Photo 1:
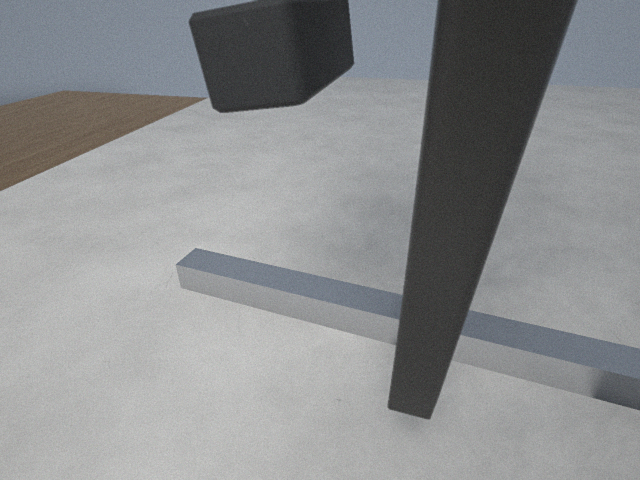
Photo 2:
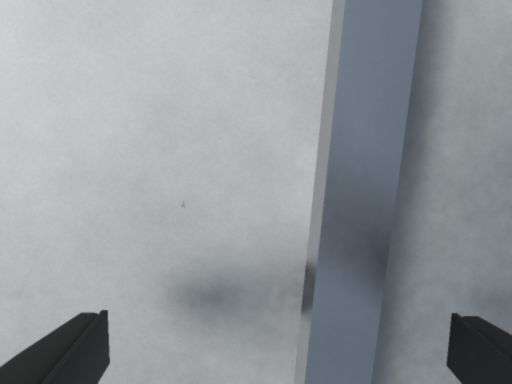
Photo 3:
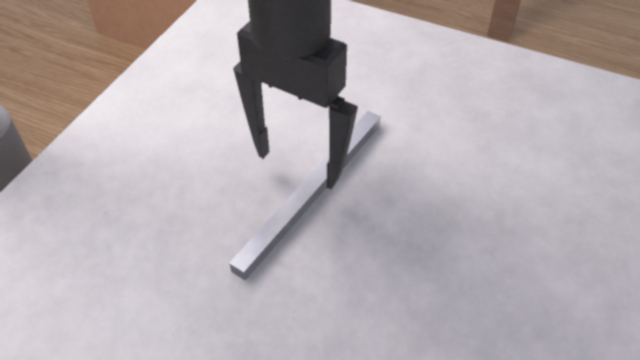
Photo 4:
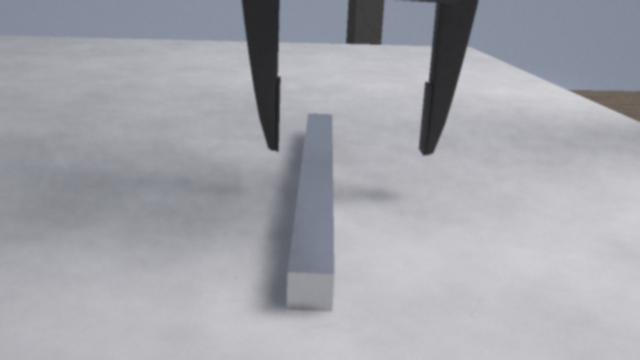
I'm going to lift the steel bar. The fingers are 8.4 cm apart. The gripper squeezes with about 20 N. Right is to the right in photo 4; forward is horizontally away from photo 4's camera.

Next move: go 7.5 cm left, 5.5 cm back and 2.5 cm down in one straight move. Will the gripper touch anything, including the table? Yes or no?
Yes
